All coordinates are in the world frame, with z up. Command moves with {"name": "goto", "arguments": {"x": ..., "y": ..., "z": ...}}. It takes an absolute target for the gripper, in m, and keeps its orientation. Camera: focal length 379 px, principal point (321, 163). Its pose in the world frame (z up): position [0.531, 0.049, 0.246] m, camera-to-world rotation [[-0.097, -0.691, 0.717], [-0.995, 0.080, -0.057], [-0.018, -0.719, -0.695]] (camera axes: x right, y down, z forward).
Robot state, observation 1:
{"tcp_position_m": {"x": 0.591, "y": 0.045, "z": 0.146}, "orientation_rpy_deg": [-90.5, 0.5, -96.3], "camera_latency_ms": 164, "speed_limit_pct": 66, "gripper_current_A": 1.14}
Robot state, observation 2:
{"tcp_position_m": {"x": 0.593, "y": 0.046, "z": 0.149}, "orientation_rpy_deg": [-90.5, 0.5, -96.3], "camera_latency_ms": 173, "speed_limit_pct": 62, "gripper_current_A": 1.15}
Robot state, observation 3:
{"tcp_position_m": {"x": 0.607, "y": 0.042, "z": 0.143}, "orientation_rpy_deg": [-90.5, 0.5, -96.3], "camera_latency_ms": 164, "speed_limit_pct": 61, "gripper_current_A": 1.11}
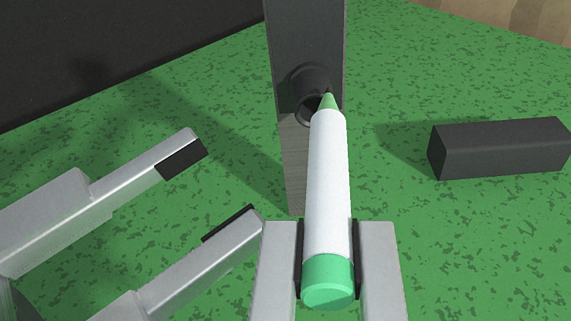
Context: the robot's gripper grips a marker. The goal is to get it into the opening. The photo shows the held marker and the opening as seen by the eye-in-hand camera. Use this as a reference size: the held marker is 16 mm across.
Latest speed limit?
61%
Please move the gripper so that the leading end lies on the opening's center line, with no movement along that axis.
{"name": "goto", "arguments": {"x": 0.607, "y": 0.049, "z": 0.128}}
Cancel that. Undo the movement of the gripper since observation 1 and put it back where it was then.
{"name": "goto", "arguments": {"x": 0.591, "y": 0.045, "z": 0.146}}
